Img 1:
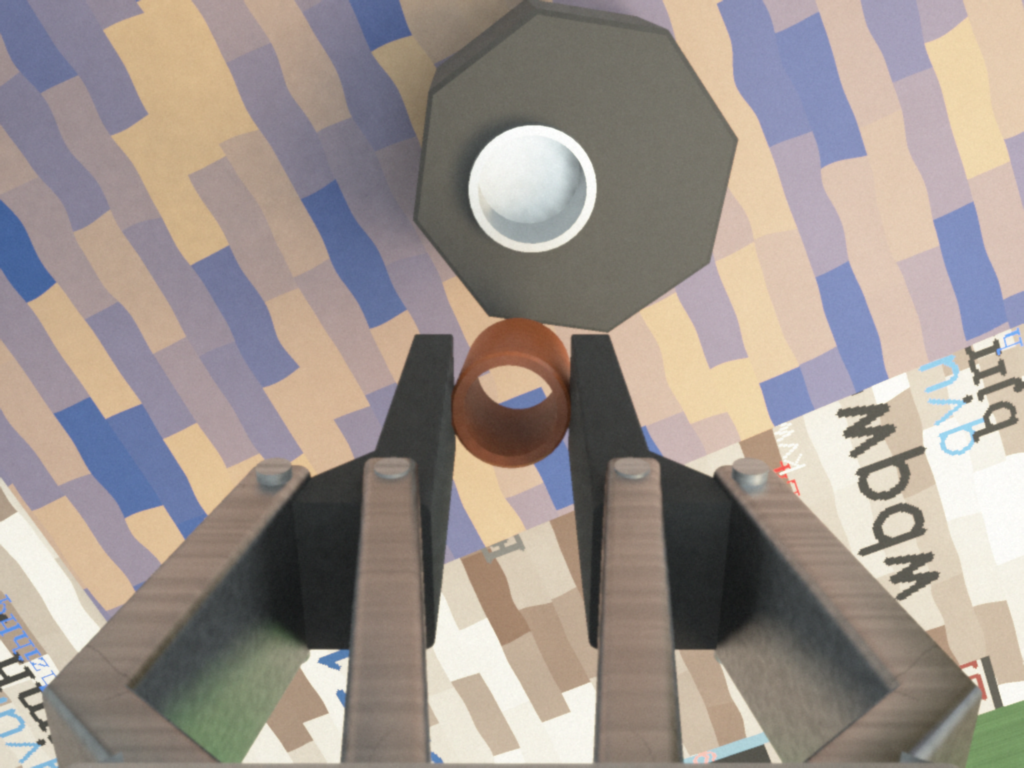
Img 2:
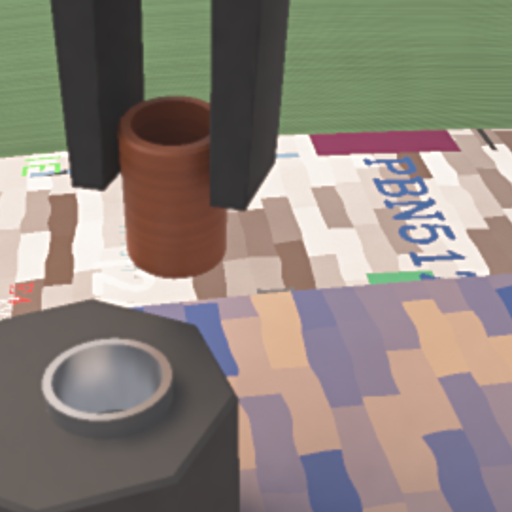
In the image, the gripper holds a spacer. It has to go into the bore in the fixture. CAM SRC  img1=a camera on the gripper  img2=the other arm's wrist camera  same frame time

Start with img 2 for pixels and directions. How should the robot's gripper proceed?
Tilt the spacer's tail end 9° away from the camera, pivoting on its leading end. Shift the spacer 15.8 mm left and 29.2 mm toward the camera. Then slide it straight in.
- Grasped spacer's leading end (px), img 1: (517, 369)
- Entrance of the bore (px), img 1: (532, 190)
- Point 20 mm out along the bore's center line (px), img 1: (538, 214)
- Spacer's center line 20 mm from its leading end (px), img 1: (512, 396)
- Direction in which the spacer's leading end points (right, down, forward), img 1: [0.05, -0.25, 0.97]
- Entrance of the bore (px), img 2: (106, 377)
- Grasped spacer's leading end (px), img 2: (176, 246)
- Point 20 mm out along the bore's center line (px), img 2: (95, 287)
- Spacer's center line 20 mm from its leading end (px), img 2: (174, 166)
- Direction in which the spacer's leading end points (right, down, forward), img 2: [0.03, 0.63, 0.78]
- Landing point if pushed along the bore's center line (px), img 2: (179, 285)
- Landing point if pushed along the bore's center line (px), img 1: (516, 352)
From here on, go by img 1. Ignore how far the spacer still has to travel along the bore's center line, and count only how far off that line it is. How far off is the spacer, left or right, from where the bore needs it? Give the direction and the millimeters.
7.6 mm left
